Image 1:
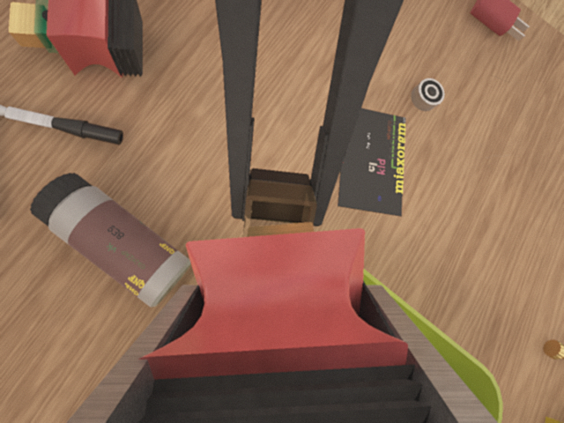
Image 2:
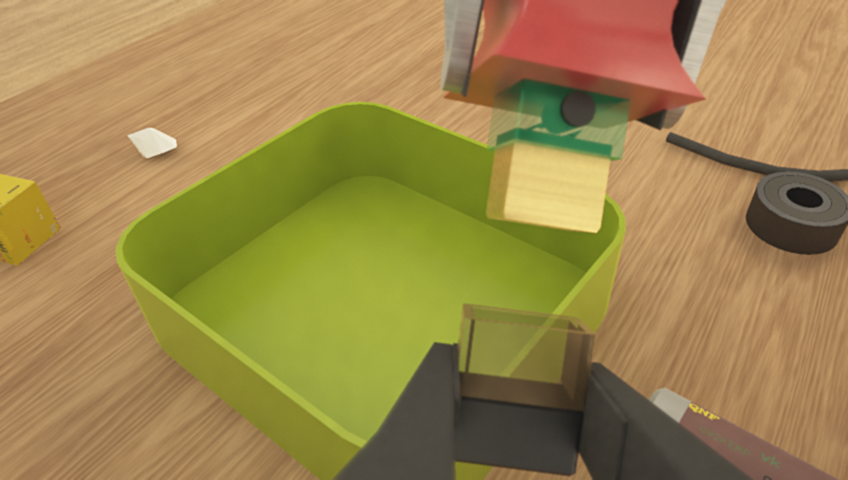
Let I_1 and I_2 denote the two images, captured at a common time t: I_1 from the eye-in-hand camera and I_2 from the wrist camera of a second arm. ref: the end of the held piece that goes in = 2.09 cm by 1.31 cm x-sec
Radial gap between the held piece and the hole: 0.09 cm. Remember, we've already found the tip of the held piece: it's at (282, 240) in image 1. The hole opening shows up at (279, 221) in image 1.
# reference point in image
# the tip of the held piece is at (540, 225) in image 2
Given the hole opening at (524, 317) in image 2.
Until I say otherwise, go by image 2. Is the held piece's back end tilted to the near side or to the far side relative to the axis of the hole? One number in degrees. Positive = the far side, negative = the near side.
4

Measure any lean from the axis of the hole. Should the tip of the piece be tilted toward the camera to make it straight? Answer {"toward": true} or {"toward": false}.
{"toward": false}

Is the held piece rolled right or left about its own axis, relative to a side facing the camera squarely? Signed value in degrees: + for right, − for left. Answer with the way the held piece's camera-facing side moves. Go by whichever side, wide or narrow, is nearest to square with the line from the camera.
21

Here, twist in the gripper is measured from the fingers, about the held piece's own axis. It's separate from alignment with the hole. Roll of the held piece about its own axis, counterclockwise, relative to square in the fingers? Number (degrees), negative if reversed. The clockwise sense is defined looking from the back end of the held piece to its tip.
5

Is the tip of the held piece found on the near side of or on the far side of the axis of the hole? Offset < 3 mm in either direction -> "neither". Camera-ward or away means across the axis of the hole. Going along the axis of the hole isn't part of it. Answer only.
near side

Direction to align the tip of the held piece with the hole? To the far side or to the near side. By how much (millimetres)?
far side, 4.4 mm

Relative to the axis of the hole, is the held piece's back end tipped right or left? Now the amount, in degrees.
right, 1°

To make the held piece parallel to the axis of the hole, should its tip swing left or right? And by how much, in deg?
right, 1°

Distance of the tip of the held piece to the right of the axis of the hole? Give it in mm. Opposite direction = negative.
0.7

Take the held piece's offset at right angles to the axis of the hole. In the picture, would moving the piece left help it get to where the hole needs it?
Yes

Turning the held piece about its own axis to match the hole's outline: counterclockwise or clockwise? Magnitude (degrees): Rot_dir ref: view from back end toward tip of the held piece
clockwise, 13°

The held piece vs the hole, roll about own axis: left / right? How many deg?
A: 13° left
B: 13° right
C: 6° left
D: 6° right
B

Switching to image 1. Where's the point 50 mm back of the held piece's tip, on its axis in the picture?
(282, 382)

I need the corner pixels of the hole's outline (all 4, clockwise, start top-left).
(252, 201), (310, 207), (304, 239), (249, 234)

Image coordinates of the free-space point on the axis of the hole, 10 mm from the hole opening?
(279, 234)

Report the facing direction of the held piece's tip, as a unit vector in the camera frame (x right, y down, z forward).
[0.00, -0.51, 0.86]

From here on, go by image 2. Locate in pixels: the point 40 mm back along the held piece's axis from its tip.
(568, 38)

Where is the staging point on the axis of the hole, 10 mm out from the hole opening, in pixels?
(530, 273)

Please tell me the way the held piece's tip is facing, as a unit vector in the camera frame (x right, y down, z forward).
[-0.14, 0.99, 0.01]

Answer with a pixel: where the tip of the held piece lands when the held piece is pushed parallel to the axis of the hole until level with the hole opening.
(527, 321)

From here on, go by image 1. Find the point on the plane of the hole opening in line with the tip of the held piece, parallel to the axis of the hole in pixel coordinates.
(280, 211)
